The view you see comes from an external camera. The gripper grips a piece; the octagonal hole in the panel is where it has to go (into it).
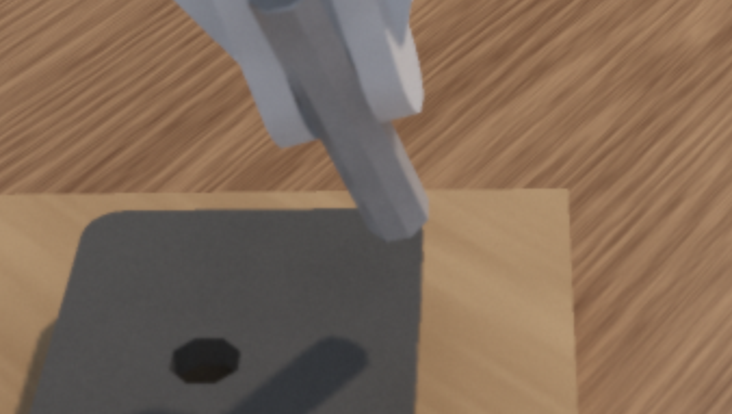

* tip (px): [399, 216]
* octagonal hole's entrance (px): [204, 360]
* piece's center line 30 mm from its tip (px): [314, 50]
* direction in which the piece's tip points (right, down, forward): [0.40, 0.52, 0.76]
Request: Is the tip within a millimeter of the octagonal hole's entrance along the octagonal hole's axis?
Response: no
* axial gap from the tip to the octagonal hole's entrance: 12.6 mm
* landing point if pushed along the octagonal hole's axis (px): [402, 298]
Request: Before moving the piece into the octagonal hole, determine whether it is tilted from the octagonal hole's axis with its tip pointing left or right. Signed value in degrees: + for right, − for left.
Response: +17
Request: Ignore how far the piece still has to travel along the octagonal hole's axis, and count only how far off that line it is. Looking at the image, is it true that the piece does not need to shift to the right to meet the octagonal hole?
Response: Yes
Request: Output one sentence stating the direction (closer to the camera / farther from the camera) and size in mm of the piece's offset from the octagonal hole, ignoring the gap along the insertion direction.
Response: The piece is 8.6 mm farther from the camera.
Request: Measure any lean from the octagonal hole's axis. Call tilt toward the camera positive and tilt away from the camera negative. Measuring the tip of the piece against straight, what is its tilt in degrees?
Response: -13°
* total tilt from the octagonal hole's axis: 22°
